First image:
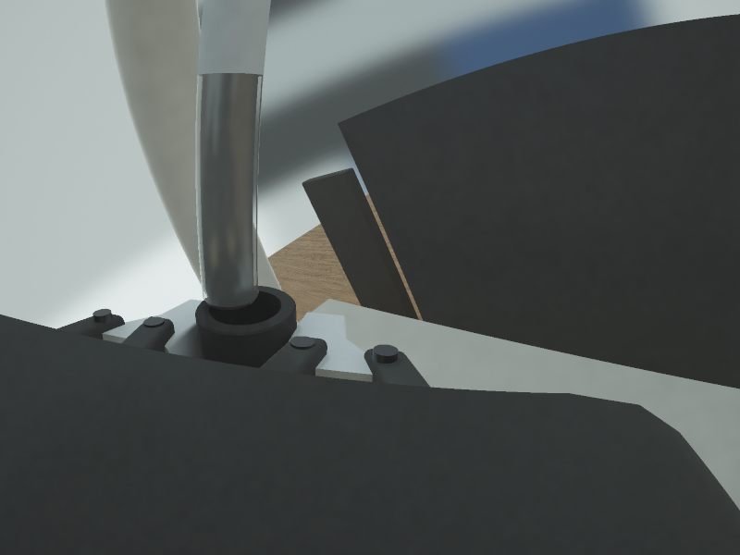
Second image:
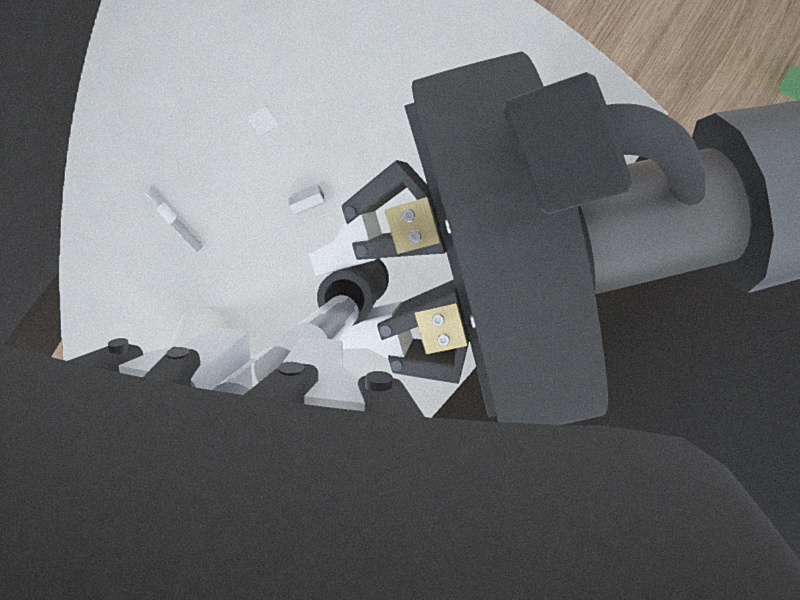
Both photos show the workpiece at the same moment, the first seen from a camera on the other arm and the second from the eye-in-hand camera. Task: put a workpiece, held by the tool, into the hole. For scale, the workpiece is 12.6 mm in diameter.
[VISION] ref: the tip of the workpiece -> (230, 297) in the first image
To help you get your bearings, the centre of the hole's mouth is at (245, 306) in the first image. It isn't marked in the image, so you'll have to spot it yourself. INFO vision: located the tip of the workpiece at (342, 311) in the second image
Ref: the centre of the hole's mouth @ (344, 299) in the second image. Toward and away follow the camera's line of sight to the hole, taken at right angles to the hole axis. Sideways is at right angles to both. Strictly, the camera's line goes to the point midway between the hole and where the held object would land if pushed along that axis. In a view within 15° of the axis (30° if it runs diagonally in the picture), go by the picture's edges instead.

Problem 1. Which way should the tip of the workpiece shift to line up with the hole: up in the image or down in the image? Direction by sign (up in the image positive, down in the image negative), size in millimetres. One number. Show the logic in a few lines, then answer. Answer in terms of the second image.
Tip at (342, 311), hole at (344, 299)
Gap along the axis ≈ 0.9 mm
Pushed straight in, it lands at (343, 310)
Its miss has a component of 11.1 px down in the image
Scale that way ≈ 2.5 px/mm
Offset = 11.1 / 2.5 = 4.4 mm
=> 4.4
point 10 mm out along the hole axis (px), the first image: (241, 263)
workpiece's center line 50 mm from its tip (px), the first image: (231, 58)
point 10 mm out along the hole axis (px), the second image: (338, 305)
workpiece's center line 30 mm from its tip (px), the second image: (322, 330)
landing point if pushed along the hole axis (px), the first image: (231, 301)
